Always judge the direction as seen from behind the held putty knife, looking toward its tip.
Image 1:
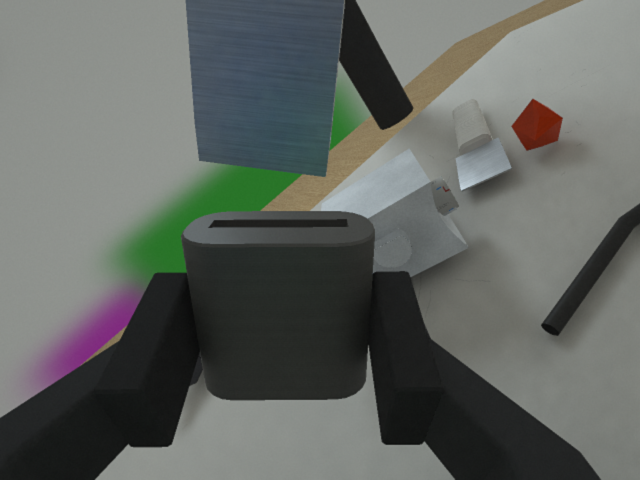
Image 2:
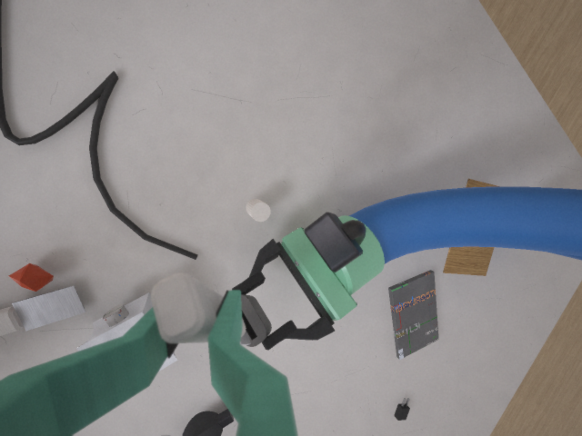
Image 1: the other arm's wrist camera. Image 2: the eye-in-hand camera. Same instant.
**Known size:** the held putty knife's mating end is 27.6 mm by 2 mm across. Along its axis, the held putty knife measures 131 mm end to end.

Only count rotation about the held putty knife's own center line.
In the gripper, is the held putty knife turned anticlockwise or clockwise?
anticlockwise
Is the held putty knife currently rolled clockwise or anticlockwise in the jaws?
anticlockwise
